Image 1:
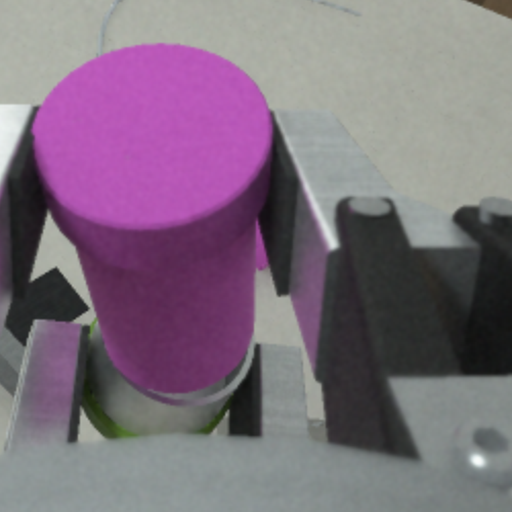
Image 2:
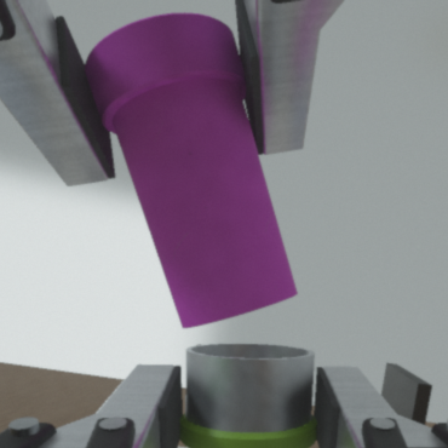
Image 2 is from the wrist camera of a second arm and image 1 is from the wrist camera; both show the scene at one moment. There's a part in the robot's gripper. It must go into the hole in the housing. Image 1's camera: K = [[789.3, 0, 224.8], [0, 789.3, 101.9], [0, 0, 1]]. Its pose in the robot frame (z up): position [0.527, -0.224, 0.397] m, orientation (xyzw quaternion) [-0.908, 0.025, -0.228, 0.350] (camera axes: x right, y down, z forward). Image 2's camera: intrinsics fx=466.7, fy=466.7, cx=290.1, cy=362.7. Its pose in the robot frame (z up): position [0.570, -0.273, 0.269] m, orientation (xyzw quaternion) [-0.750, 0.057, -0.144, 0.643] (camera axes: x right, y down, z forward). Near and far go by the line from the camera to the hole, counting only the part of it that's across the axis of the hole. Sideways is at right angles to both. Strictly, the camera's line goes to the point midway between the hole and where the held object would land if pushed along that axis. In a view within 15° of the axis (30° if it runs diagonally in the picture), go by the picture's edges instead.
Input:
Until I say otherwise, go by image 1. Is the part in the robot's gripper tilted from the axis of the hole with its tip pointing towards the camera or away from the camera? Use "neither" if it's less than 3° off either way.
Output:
away
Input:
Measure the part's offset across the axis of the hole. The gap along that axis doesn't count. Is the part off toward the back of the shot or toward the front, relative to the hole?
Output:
Toward the front
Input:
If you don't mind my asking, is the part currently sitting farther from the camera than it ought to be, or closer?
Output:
closer
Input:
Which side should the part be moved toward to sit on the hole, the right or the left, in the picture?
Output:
right
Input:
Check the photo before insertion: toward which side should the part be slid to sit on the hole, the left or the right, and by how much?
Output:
The right, 1.1 mm
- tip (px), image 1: [178, 318]
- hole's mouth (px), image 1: [179, 327]
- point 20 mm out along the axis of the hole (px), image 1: [206, 278]
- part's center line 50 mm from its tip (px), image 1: [156, 163]
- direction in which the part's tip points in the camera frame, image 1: [0.02, 0.67, 0.75]
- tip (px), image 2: [240, 310]
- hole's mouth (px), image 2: [251, 350]
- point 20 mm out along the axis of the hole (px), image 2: [253, 272]
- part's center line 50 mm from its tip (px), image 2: [174, 99]
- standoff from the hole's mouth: 10.4 mm
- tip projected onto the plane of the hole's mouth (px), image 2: [239, 351]
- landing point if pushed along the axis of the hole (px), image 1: [165, 342]
